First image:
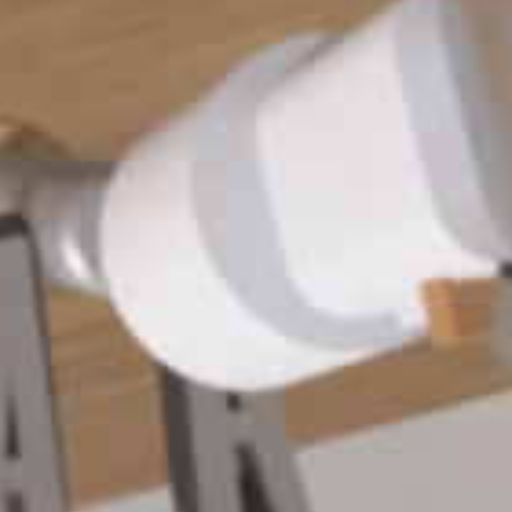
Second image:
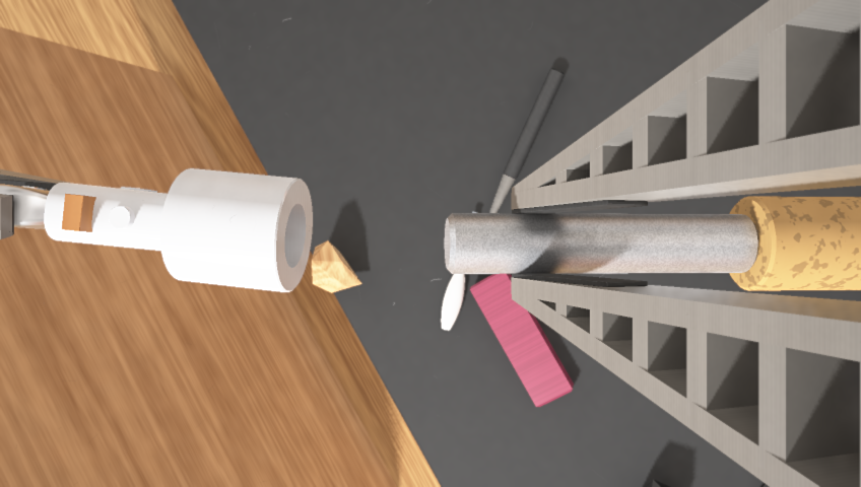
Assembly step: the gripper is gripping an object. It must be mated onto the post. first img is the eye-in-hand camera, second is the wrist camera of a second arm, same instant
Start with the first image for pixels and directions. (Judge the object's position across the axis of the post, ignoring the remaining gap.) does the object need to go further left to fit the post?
yes
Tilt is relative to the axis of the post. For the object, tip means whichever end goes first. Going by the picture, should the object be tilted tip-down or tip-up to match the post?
tip-up
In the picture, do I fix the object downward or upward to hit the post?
Fix it downward in the picture.
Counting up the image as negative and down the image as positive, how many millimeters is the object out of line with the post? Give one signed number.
-0.6 mm
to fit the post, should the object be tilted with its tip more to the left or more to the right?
right
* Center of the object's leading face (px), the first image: (239, 243)
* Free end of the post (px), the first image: (131, 233)
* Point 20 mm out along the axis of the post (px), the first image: (187, 245)
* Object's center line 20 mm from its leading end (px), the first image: (332, 196)
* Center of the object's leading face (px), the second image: (295, 235)
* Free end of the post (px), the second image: (447, 243)
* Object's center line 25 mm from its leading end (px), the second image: (177, 223)
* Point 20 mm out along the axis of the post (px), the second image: (347, 243)
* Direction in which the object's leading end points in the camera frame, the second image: [0.99, 0.10, -0.12]
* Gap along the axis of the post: 30.3 mm
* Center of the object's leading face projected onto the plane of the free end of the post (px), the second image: (446, 235)
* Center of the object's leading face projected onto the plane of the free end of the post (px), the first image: (147, 225)
